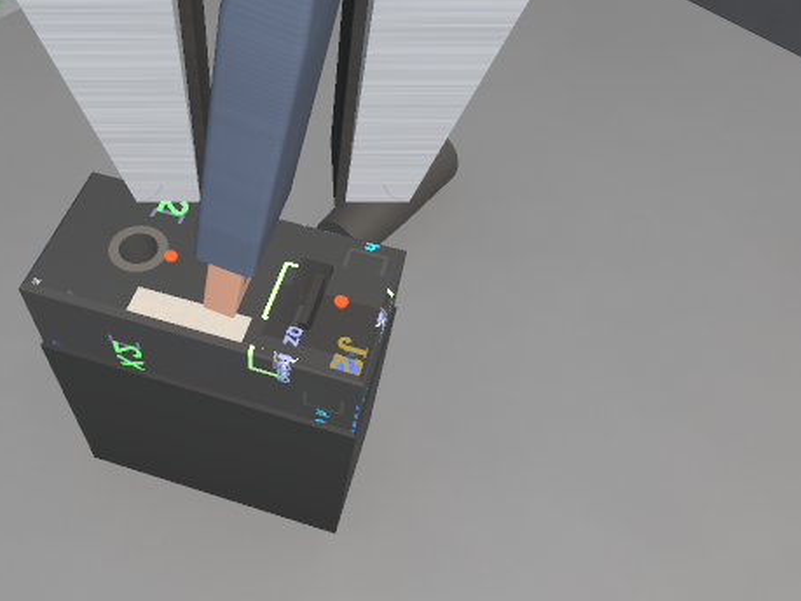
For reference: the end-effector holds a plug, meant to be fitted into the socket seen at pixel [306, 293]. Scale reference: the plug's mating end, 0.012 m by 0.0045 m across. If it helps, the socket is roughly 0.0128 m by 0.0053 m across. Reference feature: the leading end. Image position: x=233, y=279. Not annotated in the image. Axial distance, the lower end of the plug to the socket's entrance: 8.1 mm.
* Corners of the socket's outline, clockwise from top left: x=301, y=257, x=334, y=265, x=310, y=331, x=275, y=321
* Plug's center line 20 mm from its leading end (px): x=252, y=178
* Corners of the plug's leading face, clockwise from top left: x=232, y=241, x=262, y=253, x=233, y=319, x=202, y=307
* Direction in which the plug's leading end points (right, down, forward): [-0.16, 0.43, 0.89]
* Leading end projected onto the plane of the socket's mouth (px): x=235, y=314
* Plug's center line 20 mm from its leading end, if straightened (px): x=224, y=168
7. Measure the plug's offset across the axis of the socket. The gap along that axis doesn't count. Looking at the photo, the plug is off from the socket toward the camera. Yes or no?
Yes
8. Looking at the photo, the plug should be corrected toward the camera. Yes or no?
No
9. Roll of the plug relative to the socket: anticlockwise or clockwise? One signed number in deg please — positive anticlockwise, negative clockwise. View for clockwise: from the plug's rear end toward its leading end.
0
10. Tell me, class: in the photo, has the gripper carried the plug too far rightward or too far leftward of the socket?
It has carried it too far leftward.
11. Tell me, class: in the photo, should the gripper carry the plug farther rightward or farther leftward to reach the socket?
It should carry it farther rightward.
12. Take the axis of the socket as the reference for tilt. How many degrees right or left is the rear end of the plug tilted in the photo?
9° right.
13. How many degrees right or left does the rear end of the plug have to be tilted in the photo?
9° left.
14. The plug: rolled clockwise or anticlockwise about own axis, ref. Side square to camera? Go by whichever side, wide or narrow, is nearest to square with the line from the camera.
Clockwise
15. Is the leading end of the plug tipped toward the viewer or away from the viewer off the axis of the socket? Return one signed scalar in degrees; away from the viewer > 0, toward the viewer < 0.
4
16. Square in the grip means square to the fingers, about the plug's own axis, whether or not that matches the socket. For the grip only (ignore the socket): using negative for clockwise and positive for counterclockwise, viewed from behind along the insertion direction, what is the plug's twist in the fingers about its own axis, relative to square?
-19°
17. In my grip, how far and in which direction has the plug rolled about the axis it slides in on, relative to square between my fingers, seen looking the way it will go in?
19° clockwise
